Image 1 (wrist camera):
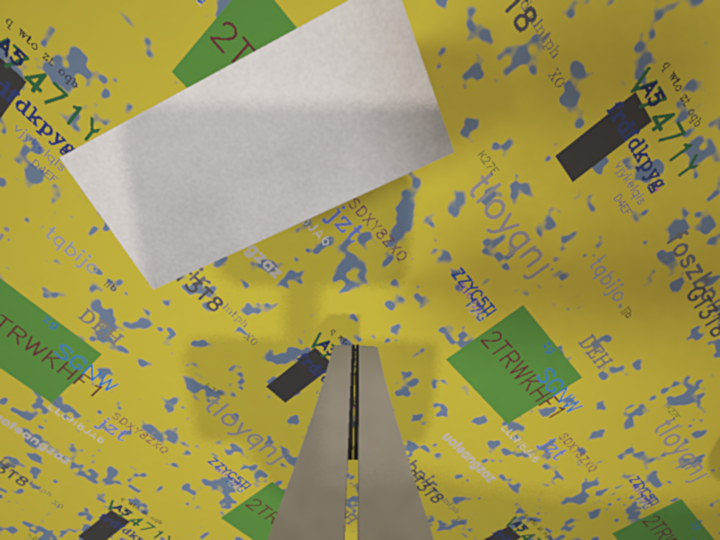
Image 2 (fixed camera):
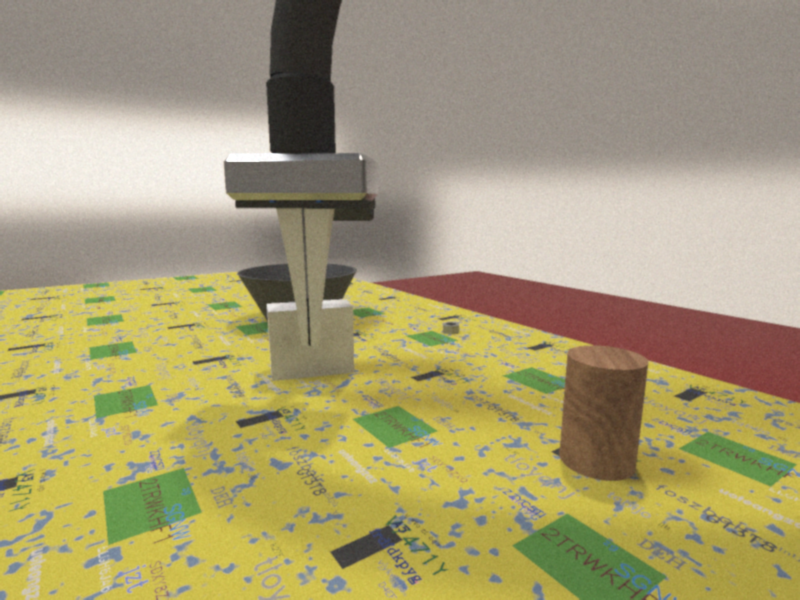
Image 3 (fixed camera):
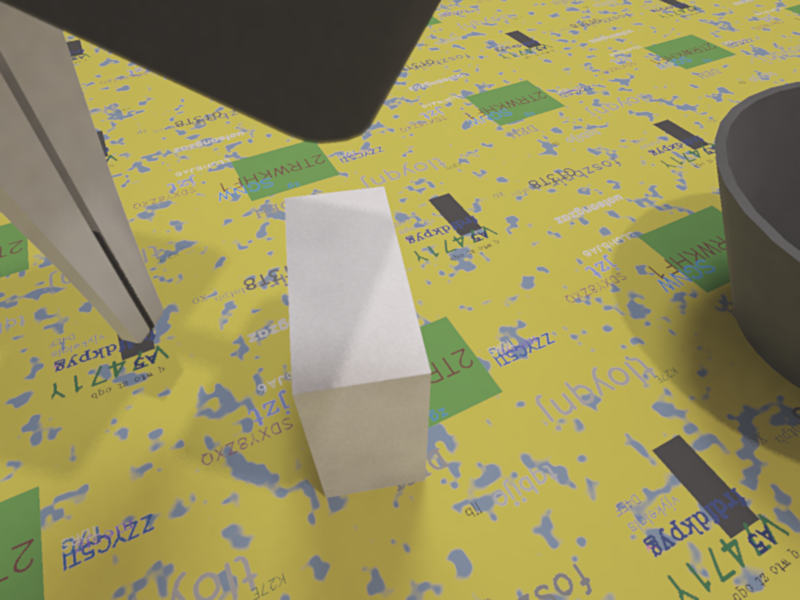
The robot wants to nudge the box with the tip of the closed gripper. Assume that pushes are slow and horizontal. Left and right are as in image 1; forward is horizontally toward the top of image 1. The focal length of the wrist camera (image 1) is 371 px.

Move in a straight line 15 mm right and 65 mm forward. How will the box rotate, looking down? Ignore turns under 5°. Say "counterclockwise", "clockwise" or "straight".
counterclockwise

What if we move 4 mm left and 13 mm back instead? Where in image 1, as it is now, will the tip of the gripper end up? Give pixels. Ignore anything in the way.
[342, 385]

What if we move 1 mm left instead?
[350, 351]
